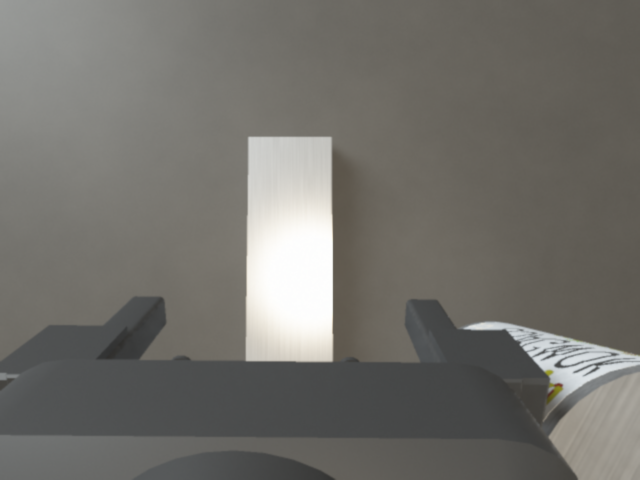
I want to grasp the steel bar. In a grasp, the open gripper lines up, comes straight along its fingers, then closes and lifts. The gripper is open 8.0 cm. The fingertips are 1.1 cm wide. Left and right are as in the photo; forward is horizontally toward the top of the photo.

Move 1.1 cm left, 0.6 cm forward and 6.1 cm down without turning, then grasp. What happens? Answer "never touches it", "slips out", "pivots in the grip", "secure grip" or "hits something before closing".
secure grip

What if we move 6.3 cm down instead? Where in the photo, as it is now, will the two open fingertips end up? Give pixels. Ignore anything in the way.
(212, 299) and (377, 301)

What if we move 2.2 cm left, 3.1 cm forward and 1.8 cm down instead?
(129, 224) and (336, 226)

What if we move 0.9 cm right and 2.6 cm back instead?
(191, 388) and (431, 390)

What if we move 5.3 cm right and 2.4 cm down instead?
(324, 304) and (526, 306)

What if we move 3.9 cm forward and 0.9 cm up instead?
(162, 189) and (409, 192)

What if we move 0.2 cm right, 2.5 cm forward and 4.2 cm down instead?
(207, 245) and (389, 247)
